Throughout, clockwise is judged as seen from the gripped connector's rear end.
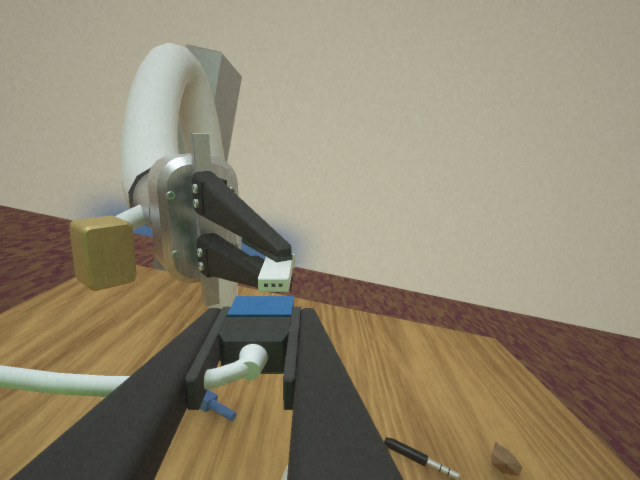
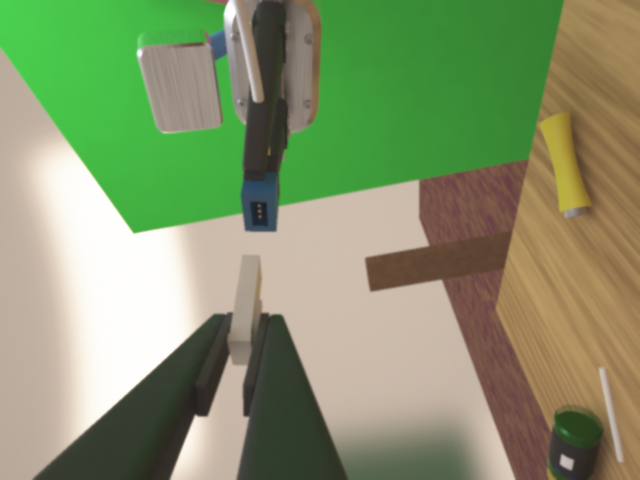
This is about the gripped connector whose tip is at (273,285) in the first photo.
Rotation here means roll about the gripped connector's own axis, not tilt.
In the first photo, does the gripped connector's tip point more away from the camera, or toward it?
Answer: toward
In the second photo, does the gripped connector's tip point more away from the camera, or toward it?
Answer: away
